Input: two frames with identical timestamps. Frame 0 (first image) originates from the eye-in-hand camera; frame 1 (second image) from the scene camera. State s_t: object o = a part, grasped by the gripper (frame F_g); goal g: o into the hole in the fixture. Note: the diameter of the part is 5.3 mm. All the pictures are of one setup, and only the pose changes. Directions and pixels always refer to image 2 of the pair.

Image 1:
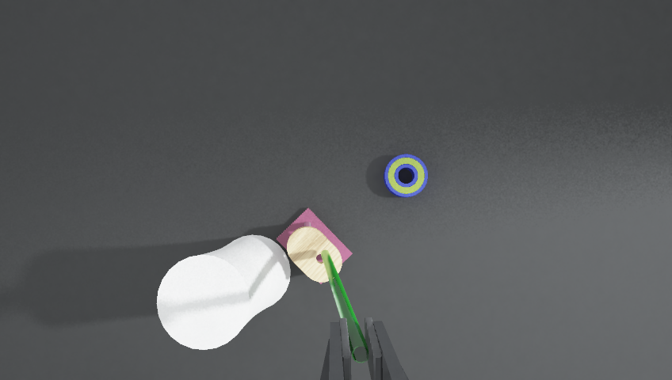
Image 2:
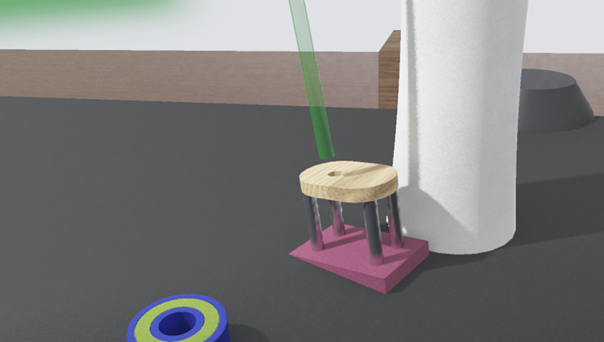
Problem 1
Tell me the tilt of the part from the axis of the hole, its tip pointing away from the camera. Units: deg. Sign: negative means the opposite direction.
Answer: 0
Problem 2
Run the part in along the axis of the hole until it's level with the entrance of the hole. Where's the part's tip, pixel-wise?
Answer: (330, 178)
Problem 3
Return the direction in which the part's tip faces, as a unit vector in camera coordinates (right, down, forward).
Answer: [0.20, 0.93, 0.31]

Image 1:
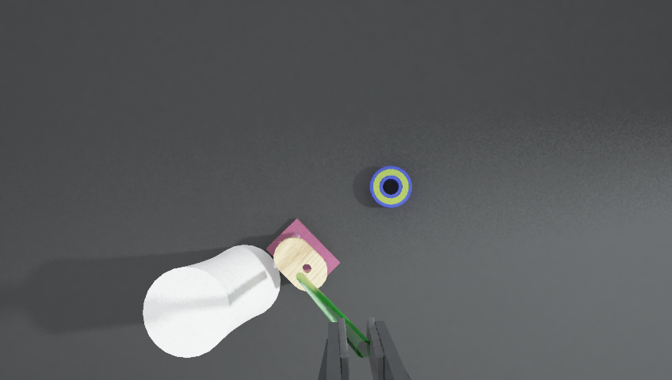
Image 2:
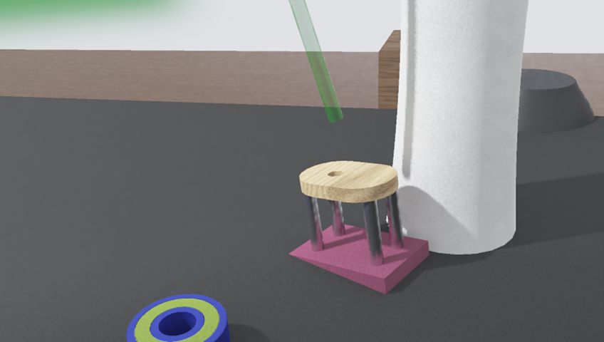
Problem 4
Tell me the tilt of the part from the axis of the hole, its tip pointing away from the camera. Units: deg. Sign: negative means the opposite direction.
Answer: 6
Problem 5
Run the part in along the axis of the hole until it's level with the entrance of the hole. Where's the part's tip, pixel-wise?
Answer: (343, 171)
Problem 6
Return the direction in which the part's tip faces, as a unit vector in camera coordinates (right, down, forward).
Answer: [0.32, 0.86, 0.40]

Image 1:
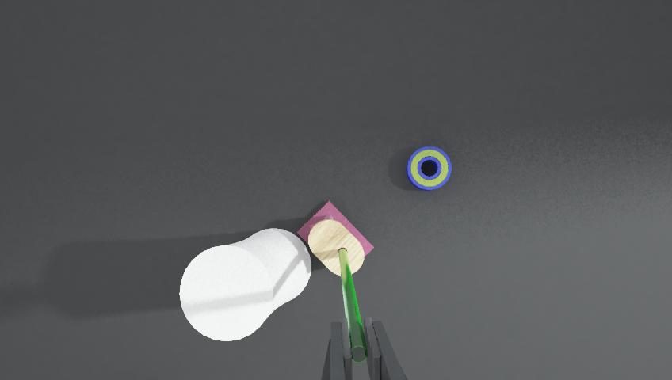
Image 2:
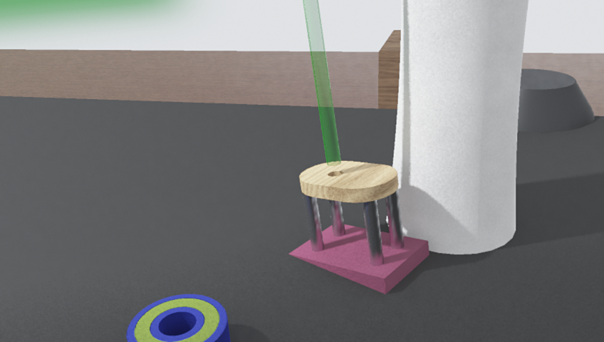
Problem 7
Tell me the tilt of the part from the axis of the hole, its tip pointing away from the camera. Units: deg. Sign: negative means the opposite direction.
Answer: 0
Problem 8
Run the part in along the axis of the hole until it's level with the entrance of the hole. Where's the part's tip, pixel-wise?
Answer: (335, 173)
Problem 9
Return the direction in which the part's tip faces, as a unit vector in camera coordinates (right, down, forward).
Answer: [0.15, 0.94, 0.31]
